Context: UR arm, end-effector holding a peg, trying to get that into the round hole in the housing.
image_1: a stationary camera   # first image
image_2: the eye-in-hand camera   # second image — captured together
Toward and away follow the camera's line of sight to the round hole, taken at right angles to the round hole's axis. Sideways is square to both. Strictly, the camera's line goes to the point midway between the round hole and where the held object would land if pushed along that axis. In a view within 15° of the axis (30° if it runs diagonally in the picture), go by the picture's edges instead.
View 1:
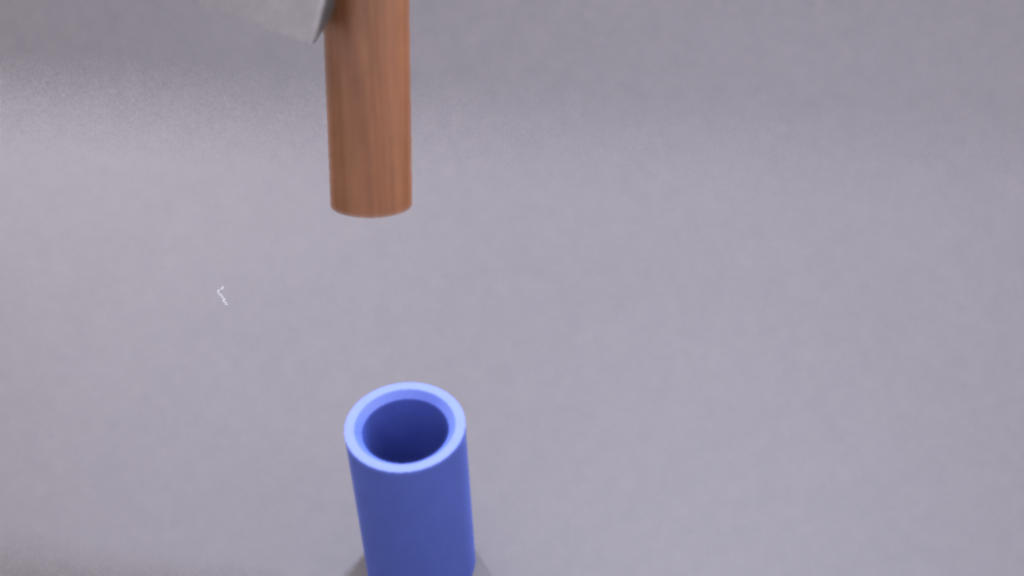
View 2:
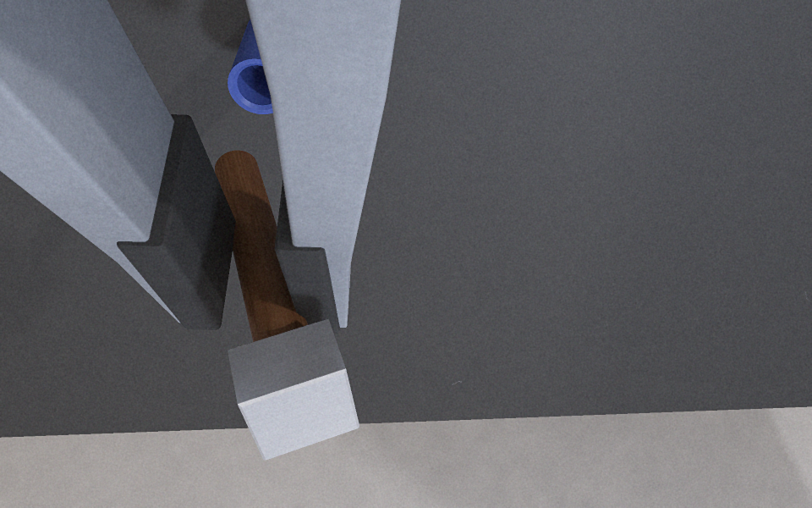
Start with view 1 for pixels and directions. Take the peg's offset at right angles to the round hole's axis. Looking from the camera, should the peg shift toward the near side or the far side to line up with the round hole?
Near side

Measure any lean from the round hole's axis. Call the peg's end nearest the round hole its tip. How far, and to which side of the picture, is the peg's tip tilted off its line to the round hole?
5° to the left

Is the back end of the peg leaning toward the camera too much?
No

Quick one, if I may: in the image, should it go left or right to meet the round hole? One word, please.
right

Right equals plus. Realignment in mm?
1 mm
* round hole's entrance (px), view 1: [404, 425]
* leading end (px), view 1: [371, 203]
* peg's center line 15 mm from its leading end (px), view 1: [368, 93]
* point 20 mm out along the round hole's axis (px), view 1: [393, 332]
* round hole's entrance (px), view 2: [259, 87]
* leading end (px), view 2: [236, 168]
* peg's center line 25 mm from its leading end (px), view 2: [252, 228]
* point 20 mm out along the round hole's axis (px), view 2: [248, 123]
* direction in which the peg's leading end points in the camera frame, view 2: [-0.32, -0.64, 0.70]
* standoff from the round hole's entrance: 43 mm
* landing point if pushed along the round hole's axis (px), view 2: [260, 83]
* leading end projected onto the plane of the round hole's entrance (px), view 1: [398, 421]

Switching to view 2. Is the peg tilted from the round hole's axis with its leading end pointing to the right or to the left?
left

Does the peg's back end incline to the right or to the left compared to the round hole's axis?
right
